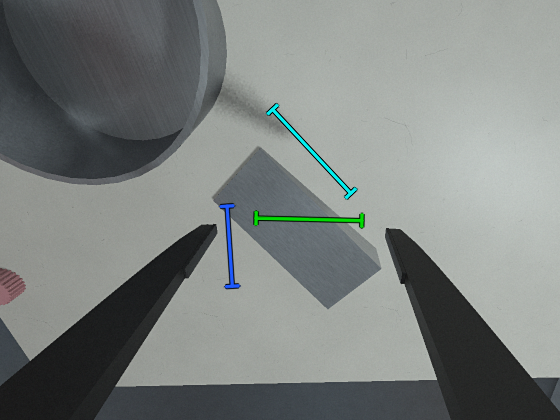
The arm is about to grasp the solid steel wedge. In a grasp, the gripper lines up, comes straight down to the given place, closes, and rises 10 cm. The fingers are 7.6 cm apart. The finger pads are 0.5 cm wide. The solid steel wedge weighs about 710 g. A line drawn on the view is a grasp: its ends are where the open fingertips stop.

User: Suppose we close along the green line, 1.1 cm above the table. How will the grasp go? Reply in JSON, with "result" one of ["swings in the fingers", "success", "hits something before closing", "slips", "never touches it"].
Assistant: {"result": "slips"}
